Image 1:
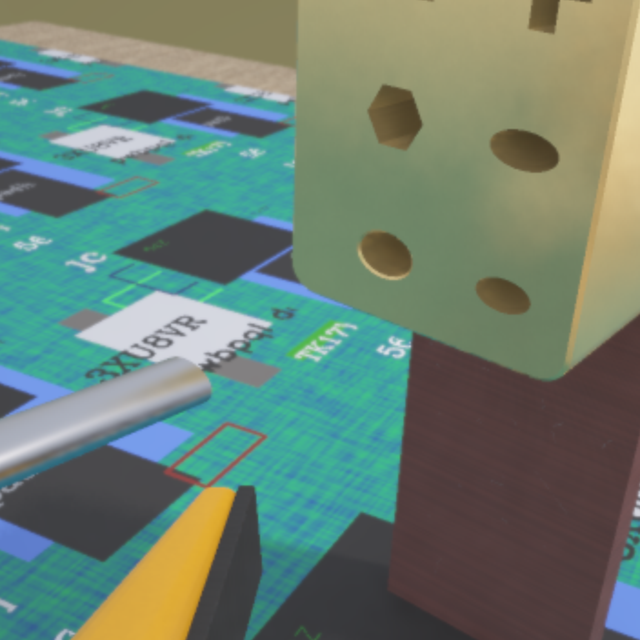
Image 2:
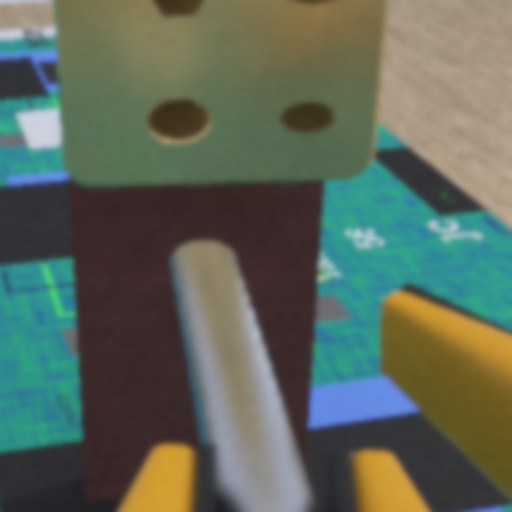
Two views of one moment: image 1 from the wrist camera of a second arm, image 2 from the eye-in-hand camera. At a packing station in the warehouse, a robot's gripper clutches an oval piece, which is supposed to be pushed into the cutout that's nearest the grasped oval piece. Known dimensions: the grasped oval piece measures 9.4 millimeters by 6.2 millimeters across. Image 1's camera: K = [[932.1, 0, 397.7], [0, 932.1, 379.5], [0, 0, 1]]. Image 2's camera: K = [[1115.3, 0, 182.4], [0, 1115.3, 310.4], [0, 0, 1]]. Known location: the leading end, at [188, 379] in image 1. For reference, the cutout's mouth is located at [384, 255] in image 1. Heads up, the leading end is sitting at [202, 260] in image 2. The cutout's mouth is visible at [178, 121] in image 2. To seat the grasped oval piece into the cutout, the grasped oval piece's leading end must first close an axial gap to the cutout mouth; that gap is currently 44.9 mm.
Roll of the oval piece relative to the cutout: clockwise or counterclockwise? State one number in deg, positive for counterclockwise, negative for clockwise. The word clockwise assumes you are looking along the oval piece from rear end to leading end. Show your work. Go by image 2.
Across its leading end, its midline runs from [170, 261] to [234, 259]
Matched to the cutout, that would run from [170, 261] to [234, 259]
So it's rolled about 0°
Answer: 0

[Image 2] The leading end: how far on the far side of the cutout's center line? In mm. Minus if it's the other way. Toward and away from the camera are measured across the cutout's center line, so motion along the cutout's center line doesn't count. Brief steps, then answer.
Image 2: leading end at [202, 260], cutout at [178, 121]
Image 1: leading end at [188, 379], cutout at [384, 255]
Let g be the gap along the axis, d the offset away from image 2's camera, and s the offset to the right in image 2
s ≈ -0.9 mm
In image 2 it looks 20.0 mm out along the axis: 0.33 g + 0.94 d + 0.01 s = 20.0
In image 1 it looks 31.2 mm out along the axis: 0.64 g + 0.31 d - 0.7 s = 31.2
Solving: g = 45.1 mm, d = 5.4 mm
Answer: 5.4

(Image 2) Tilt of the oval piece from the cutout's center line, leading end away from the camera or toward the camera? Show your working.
Leading end at [202, 260]
50 mm back along its center line: [246, 436]
If it were straight, that would be at [246, 470]
The difference has a component of 31.8 px toward the camera
At about 7.78 px/mm, that's 31.8 / 7.78 = 4.1 mm
Its rear end leans asin(4.1 / 50) = 5° that way, so its leading end points away from the camera
Answer: away
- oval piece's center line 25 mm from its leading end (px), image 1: [27, 442]
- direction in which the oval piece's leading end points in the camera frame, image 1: [0.57, -0.29, 0.77]
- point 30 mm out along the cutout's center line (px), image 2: [193, 186]
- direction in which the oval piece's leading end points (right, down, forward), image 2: [-0.07, -0.41, 0.91]
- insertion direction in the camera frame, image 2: [-0.08, -0.48, 0.87]
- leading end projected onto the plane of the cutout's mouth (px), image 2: [179, 149]
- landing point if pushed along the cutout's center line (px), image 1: [382, 284]
